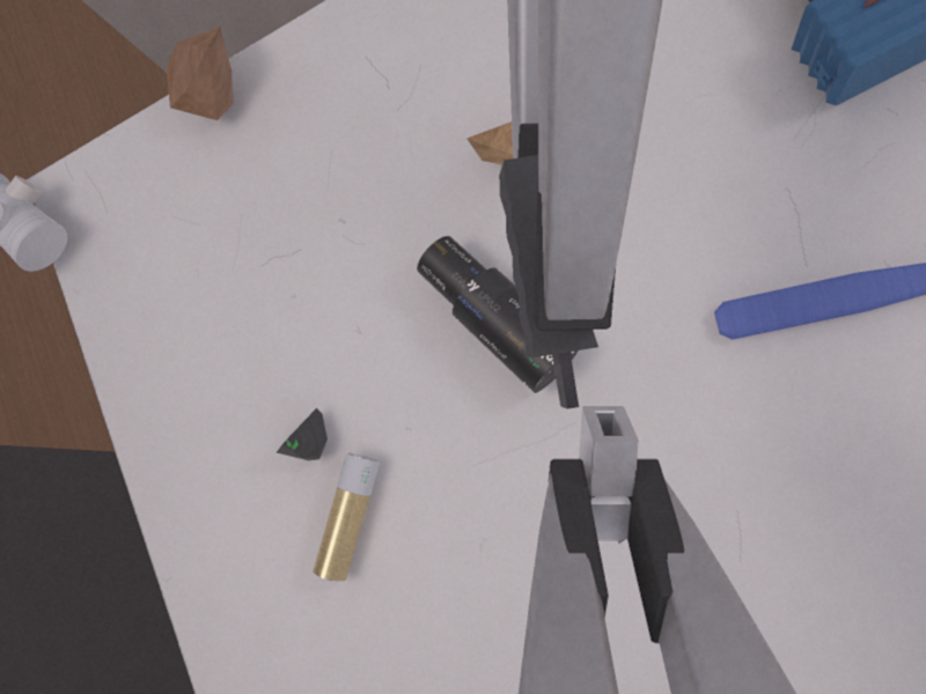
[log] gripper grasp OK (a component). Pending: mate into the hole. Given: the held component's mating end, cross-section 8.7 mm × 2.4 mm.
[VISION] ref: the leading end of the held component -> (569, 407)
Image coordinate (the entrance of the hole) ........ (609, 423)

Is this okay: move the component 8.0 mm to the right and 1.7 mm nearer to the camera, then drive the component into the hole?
Not yet. Tilt the component's tail end 13 degrees to the right and 21 degrees nearer to the camera, pivoting on its tip. Twist it 4 degrees clockwise, as seen from its tail end. Then make that move, and slide it straight in.
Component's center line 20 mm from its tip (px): (553, 308)
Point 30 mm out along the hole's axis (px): (621, 277)
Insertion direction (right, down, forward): [0.00, 0.93, 0.38]
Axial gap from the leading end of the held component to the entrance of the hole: 2.0 mm
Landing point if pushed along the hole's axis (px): (569, 415)
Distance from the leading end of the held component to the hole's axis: 8.1 mm
